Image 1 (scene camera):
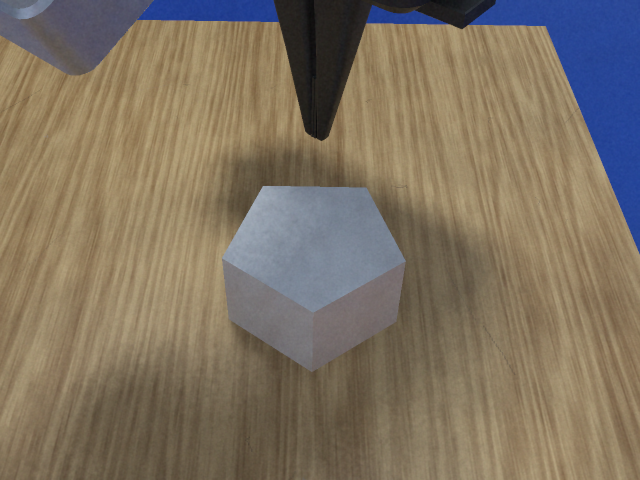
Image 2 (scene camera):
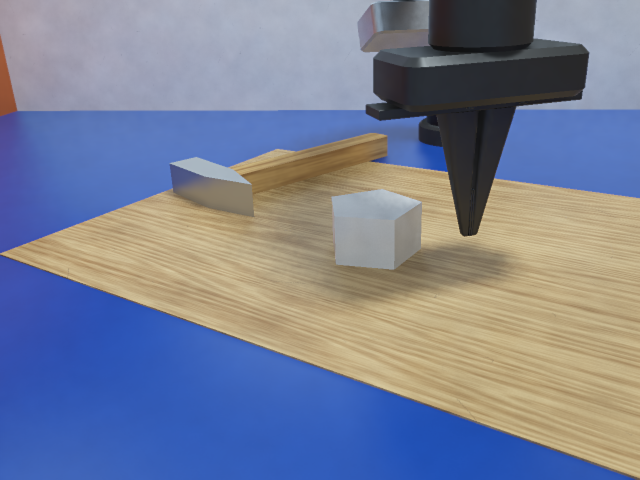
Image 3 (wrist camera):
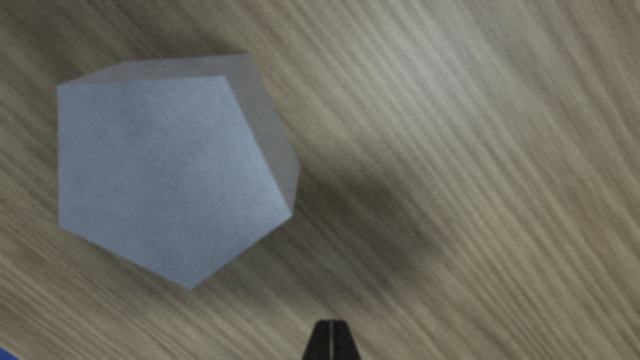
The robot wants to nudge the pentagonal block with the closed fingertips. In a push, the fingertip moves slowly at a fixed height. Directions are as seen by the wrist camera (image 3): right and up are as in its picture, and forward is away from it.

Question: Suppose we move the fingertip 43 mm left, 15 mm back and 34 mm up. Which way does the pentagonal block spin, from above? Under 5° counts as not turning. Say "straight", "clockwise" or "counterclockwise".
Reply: clockwise

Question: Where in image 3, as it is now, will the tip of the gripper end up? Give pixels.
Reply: (190, 229)

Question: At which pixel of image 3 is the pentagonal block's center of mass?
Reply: (186, 161)

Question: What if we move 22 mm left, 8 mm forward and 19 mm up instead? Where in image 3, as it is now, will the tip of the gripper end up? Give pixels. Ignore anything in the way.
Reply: (269, 264)

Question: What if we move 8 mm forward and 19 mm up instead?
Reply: (330, 262)

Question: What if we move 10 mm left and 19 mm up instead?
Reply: (302, 267)
